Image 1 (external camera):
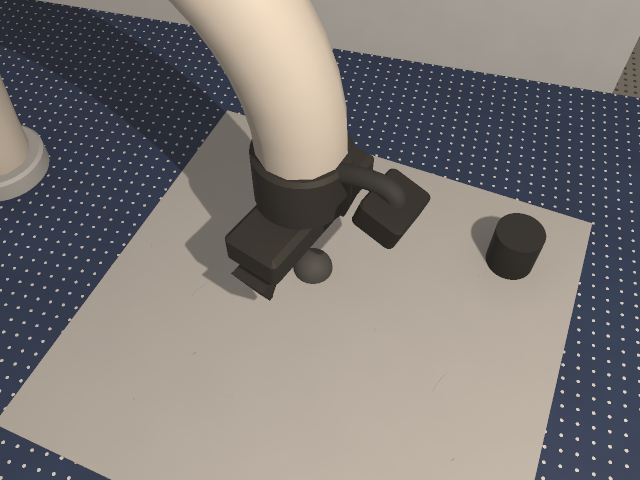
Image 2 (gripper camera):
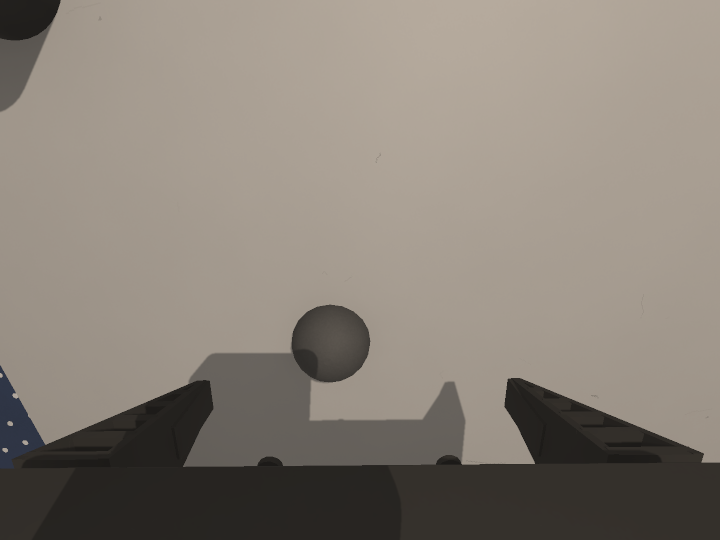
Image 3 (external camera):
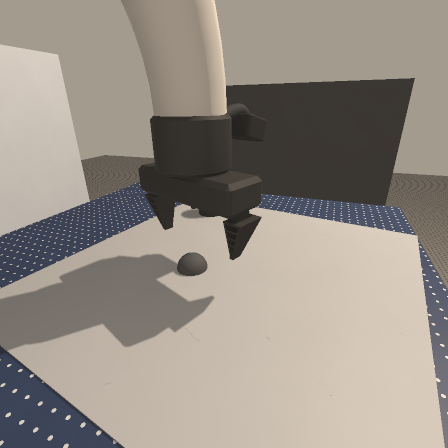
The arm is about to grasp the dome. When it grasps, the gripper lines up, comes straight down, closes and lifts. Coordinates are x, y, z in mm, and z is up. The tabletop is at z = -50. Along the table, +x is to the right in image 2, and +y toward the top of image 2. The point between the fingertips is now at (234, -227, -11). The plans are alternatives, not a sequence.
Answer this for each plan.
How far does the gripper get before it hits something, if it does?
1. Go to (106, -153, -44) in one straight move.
All the way
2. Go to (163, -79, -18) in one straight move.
About 129 mm
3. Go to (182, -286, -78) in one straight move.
About 61 mm
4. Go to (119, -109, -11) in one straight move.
All the way
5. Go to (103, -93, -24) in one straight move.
All the way
